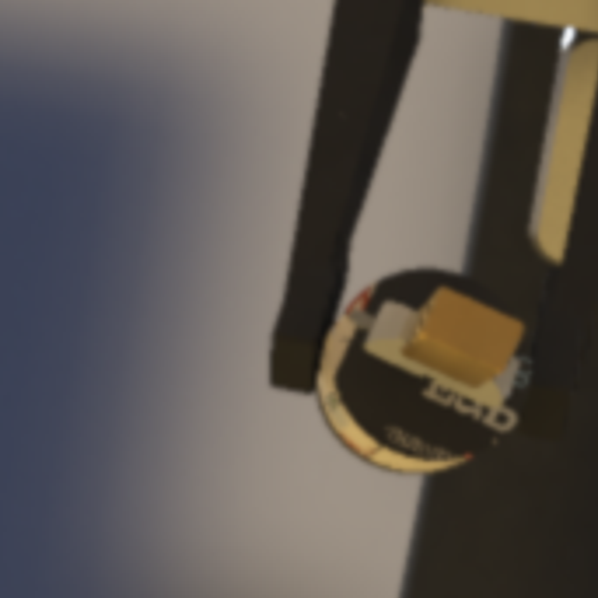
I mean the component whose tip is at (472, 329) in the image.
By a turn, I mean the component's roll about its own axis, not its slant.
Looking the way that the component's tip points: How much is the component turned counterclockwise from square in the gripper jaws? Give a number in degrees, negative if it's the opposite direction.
13.0
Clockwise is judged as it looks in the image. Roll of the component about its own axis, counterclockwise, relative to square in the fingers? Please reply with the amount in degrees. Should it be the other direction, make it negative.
-13.0
